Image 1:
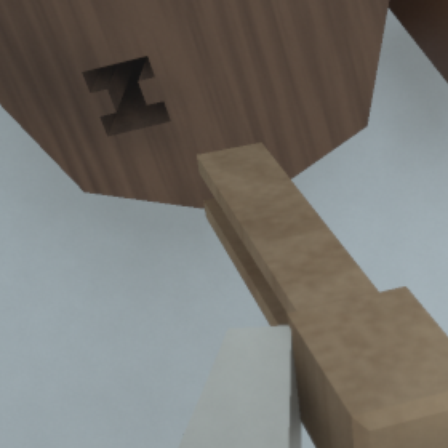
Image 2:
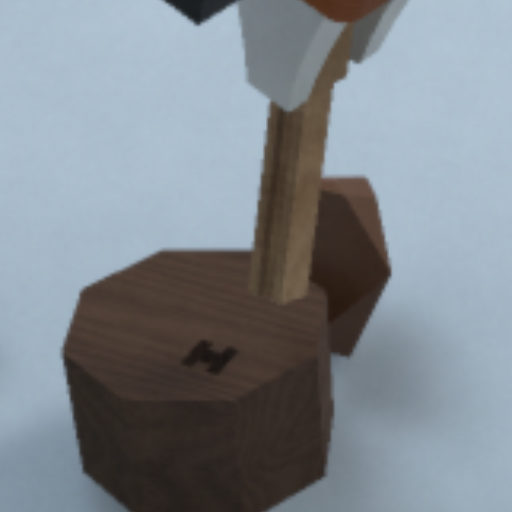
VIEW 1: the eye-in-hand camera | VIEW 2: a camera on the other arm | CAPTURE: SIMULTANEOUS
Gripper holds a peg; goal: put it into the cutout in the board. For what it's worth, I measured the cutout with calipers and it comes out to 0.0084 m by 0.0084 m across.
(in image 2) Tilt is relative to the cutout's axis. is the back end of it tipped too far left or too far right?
right
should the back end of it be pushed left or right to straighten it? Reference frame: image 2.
left
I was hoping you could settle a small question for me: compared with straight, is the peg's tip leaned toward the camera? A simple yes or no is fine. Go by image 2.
Yes
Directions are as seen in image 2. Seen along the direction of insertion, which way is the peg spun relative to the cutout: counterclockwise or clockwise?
It's spun clockwise.
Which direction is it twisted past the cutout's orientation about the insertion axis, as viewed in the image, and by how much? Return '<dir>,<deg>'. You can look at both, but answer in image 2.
clockwise,10
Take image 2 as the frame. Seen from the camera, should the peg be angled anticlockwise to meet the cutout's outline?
Yes
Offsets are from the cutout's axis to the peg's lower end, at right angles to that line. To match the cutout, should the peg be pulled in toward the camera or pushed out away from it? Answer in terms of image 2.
Pulled in
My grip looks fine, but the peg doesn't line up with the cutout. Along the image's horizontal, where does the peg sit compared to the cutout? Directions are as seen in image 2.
To the right of it.
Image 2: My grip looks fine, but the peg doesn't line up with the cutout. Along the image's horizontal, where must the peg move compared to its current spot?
To the left of it.
